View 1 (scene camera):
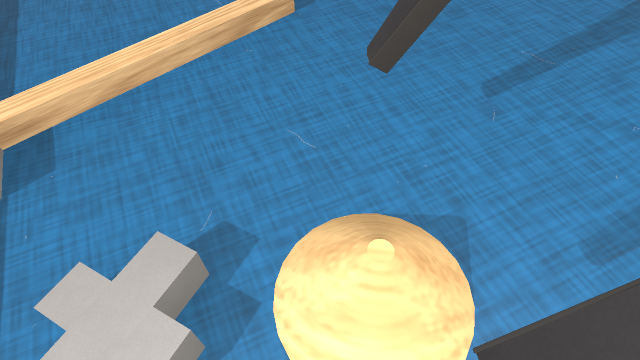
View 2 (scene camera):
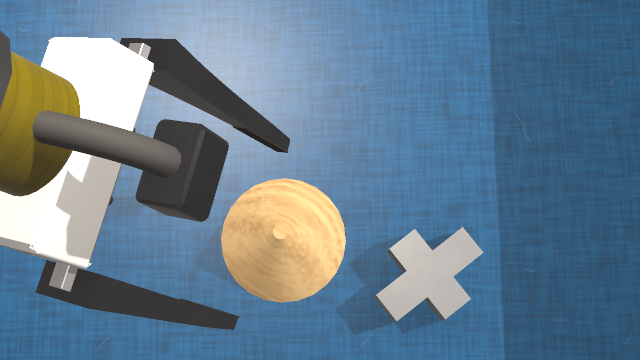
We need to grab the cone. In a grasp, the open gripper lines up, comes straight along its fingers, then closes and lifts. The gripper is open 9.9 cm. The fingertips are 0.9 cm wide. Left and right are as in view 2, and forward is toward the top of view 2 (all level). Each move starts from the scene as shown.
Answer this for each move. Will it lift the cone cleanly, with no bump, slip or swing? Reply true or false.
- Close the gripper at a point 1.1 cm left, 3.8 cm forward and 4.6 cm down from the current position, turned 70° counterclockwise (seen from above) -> false
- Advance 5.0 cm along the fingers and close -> false
